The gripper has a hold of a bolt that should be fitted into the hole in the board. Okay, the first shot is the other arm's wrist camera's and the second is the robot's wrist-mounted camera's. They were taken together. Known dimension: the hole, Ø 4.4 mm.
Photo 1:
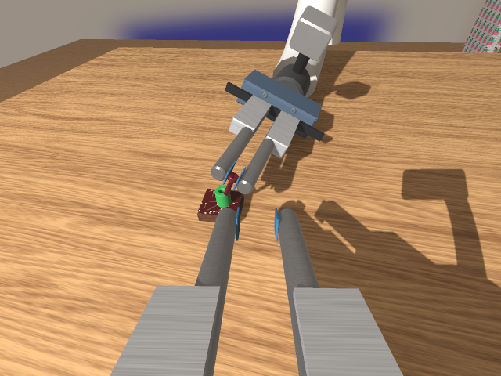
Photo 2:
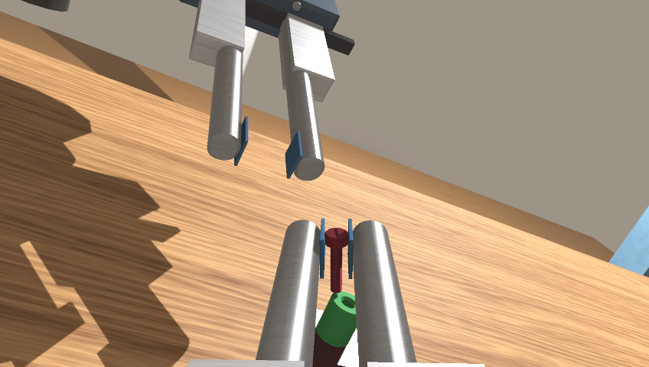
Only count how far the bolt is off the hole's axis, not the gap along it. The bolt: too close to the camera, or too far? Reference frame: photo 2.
Too far
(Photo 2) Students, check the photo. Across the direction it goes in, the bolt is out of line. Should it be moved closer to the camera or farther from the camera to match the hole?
Closer
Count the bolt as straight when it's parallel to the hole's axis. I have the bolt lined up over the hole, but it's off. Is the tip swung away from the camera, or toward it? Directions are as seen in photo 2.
Away from the camera.
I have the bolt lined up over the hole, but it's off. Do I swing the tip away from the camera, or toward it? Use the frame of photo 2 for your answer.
Toward the camera.
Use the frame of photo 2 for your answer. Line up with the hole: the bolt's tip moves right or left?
right
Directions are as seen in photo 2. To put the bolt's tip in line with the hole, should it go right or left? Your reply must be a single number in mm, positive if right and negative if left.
5.5
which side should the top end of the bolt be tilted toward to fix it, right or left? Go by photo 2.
right
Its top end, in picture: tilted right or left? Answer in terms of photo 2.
left
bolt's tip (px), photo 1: (225, 193)
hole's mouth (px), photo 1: (222, 190)
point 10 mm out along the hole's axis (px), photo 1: (220, 181)
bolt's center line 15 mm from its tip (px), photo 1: (231, 181)
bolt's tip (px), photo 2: (336, 289)
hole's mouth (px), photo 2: (348, 302)
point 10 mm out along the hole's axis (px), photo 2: (361, 277)
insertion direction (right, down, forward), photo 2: [-0.38, 0.87, 0.31]
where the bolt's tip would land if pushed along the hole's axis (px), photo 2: (335, 291)
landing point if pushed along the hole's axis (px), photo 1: (226, 194)
